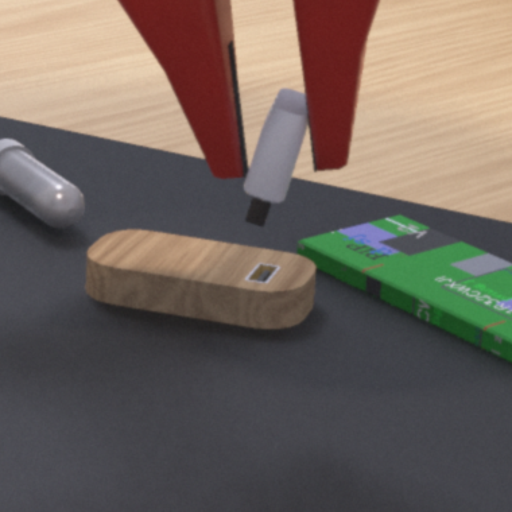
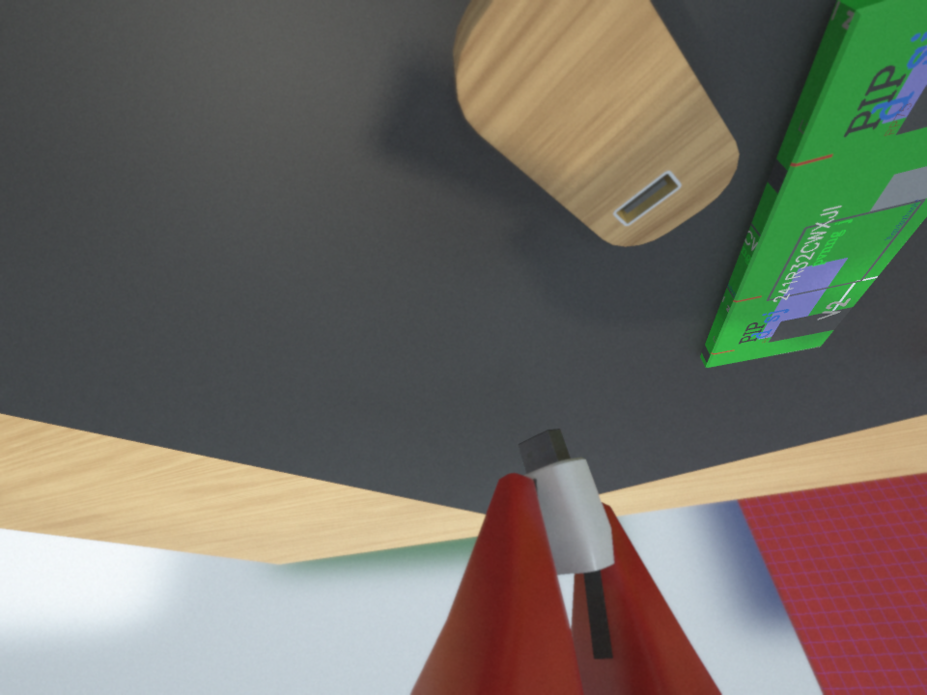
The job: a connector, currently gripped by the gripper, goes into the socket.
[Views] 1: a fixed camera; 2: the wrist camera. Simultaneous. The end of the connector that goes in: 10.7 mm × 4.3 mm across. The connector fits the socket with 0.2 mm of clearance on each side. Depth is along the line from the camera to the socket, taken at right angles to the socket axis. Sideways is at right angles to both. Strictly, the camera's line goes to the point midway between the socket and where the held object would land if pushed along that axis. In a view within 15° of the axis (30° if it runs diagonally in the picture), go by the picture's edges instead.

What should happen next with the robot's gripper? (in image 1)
Swing the connector's tail end 13 degrees to the left and 4 degrees further from the camera, pivoting on its tip. Roll it 10 degrees clockwise, as seen from its tail end. Shift the connector 2 mm to the right and 45 mm further from the camera. Then guide it straight in.
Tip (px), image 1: (257, 215)
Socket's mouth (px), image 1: (262, 273)
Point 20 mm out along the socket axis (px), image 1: (267, 195)
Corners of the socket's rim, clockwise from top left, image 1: (260, 264), (278, 267), (265, 282), (247, 279)
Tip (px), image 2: (538, 436)
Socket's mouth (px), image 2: (646, 199)
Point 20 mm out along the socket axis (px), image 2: (685, 272)
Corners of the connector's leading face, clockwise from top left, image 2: (517, 444), (547, 429), (560, 428), (530, 442)
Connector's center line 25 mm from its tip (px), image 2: (576, 555)
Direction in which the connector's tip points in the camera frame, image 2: [-0.24, -0.88, 0.41]
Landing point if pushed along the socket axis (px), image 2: (518, 329)
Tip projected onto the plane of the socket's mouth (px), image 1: (249, 348)

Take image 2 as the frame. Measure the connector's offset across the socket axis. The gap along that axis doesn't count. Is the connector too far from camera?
Yes

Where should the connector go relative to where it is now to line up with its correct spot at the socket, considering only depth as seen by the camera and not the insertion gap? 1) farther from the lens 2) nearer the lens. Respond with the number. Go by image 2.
2
